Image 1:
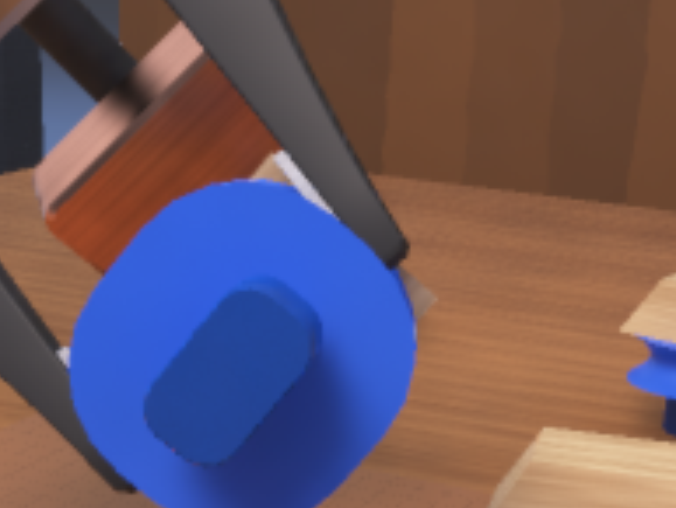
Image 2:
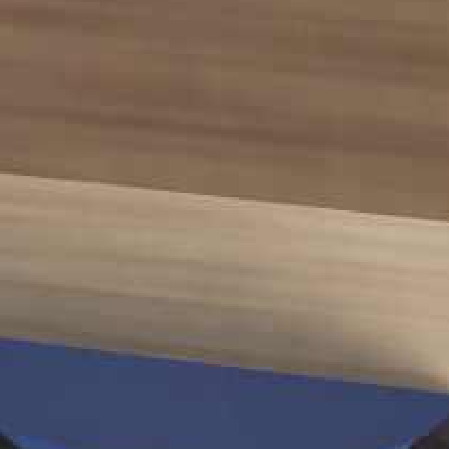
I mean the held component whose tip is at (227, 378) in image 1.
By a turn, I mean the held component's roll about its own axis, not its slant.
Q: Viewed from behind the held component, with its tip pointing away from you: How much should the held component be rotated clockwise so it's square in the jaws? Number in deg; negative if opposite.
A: -8.6

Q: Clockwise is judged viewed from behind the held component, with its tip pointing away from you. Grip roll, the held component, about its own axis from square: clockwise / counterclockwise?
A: Clockwise

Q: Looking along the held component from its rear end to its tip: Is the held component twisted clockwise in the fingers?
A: Yes

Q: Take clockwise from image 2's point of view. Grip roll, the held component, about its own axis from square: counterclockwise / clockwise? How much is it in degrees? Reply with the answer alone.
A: Clockwise, 8.6 degrees
